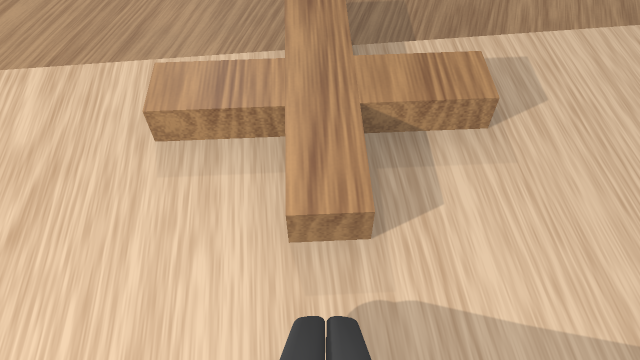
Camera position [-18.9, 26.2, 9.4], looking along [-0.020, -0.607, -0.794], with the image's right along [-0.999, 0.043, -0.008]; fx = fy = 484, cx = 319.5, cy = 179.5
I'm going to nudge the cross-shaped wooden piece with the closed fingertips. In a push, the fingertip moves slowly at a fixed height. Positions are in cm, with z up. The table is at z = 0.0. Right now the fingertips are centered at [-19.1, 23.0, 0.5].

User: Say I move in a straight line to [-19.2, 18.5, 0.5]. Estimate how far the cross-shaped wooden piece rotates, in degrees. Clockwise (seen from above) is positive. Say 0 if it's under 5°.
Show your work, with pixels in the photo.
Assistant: The push goes from [325, 332] to [321, 151].
In the photo, it goes mostly up.
The center of mass is at [320, 95].
The push's line passes through the center of mass.
Pushing up, through the center of mass, slides it with almost no turn.
Answer: 0

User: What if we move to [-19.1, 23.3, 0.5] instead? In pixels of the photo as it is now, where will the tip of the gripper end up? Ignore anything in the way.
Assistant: [326, 347]

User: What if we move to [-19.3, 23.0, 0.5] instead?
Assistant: [337, 332]

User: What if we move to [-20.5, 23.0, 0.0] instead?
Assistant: [397, 337]

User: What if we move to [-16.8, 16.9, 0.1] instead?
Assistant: [229, 116]

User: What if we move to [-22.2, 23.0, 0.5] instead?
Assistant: [491, 325]
